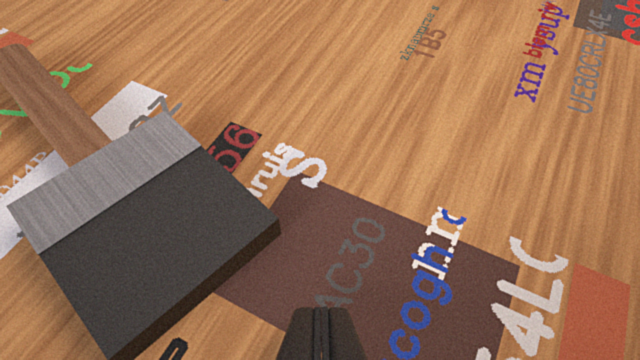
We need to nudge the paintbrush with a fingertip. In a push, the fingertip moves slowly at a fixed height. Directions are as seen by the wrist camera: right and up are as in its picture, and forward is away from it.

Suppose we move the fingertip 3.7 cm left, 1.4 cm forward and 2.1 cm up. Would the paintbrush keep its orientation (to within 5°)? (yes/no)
yes
